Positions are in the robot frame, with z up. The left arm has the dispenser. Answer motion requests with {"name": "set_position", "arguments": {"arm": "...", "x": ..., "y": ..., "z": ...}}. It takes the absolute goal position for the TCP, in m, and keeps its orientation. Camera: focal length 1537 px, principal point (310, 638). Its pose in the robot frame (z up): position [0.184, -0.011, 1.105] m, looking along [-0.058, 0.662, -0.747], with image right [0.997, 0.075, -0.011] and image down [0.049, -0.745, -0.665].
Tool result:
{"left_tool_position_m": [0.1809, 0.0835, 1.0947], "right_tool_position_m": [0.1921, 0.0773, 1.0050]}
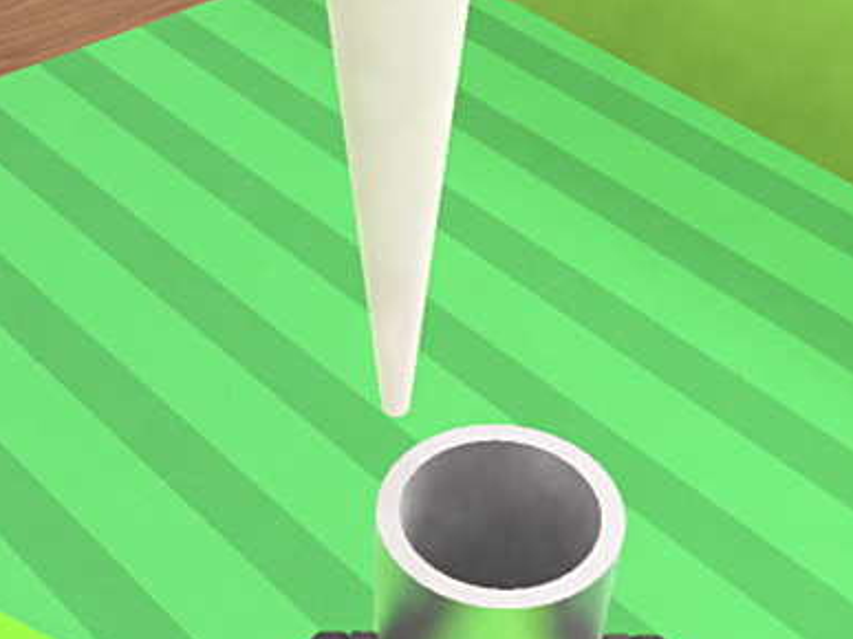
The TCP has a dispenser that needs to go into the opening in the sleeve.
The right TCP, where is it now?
[0.1921, 0.0773, 1.0050]
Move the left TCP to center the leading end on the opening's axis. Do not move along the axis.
{"name": "set_position", "arguments": {"arm": "left", "x": 0.1897, "y": 0.0737, "z": 1.0940}}
